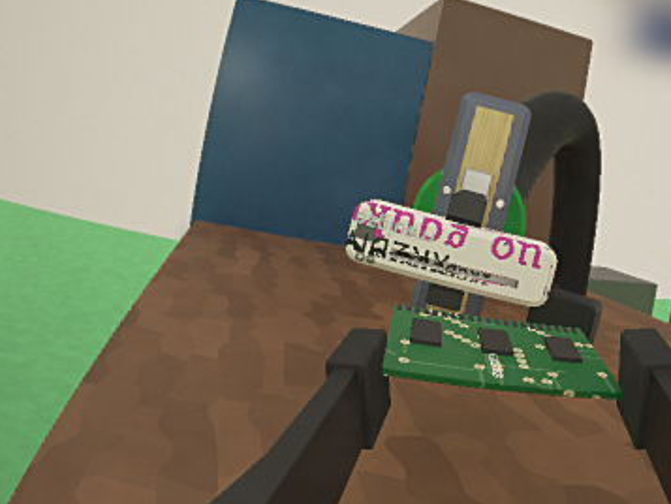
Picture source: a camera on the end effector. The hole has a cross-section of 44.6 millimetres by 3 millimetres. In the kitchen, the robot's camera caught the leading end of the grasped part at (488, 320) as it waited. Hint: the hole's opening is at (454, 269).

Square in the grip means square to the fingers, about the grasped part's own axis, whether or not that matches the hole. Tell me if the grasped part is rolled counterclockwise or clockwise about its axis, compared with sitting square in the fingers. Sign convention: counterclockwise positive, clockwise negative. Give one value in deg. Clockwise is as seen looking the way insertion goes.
-10
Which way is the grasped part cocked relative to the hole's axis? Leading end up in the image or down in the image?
up
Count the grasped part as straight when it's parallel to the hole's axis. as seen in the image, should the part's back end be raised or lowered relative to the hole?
it should be raised.
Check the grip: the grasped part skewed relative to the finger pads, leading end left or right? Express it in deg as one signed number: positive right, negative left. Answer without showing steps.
-7
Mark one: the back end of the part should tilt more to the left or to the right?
left
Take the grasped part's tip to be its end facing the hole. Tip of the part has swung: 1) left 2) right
1
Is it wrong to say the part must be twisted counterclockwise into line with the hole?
Yes
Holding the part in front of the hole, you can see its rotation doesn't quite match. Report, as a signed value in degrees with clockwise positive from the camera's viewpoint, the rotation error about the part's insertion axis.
-4 degrees
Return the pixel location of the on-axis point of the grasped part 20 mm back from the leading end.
(498, 355)
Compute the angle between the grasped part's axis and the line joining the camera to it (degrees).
21
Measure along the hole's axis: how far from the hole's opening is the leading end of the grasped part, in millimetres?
Can't tell exactly from nearly end-on: probably 62 to 83 mm. A look from the side would settle it.
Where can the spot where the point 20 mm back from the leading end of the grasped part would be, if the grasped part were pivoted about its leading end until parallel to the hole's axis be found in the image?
(489, 345)
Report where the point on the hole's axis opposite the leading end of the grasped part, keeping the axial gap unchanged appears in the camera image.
(439, 314)
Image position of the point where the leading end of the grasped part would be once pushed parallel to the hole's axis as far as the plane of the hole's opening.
(487, 273)
